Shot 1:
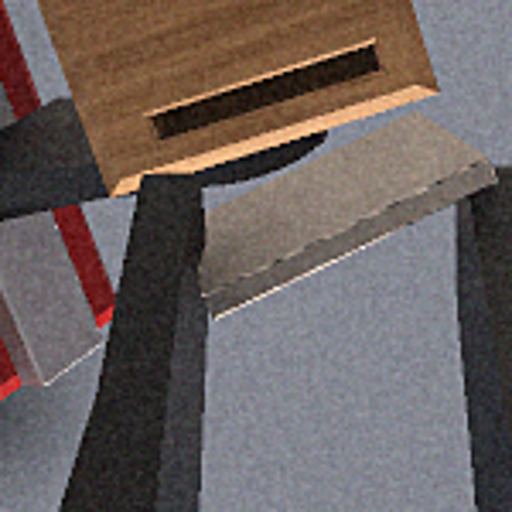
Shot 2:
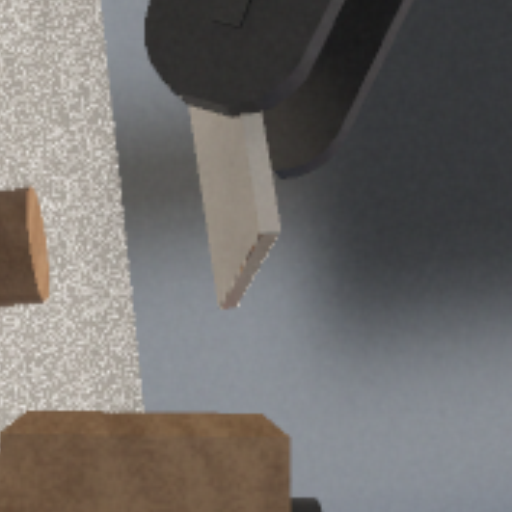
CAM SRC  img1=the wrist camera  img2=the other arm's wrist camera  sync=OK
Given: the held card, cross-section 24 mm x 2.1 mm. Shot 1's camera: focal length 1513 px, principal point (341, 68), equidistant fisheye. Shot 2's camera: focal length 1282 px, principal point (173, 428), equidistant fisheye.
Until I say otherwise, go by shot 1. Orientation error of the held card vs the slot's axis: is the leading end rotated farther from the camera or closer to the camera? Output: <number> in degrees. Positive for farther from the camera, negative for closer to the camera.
9
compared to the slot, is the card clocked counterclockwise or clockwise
counterclockwise
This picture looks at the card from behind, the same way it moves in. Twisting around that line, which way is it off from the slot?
Counterclockwise.
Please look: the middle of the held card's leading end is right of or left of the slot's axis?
right
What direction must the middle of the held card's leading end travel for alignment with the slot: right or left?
left
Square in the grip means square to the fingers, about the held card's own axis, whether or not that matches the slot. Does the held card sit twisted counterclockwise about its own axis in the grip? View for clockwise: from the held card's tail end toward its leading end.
yes
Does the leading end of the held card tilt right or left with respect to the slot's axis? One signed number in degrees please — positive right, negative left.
-4
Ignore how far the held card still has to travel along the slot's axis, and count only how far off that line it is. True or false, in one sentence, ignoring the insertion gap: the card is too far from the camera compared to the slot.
True, it is too far from the camera.
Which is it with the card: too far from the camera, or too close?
Too far from the camera, 3.8 mm.
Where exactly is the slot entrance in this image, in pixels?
(265, 94)
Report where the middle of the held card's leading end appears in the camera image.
(308, 174)
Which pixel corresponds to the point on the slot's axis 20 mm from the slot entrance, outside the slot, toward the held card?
(267, 150)
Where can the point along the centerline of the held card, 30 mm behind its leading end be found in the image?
(348, 234)
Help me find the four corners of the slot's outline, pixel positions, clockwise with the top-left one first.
(150, 116), (373, 45), (381, 71), (159, 142)
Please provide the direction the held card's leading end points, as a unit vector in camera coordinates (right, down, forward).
[-0.12, -0.08, 0.99]
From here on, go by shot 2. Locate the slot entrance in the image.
(204, 431)
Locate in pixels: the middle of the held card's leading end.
(247, 274)
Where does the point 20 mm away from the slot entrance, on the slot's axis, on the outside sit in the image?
(205, 237)
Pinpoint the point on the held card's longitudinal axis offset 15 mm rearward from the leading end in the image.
(227, 144)
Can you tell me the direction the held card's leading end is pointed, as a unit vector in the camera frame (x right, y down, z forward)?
[0.13, 0.97, -0.20]
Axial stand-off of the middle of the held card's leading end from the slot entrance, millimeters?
16.8 mm
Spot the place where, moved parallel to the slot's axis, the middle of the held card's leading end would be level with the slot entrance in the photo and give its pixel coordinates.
(247, 434)
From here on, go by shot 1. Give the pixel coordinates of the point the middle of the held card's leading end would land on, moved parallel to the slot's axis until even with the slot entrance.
(302, 125)
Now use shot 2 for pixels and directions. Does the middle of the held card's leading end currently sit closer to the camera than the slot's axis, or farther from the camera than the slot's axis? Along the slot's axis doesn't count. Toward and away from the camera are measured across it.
farther
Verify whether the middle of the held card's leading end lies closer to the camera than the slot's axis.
no
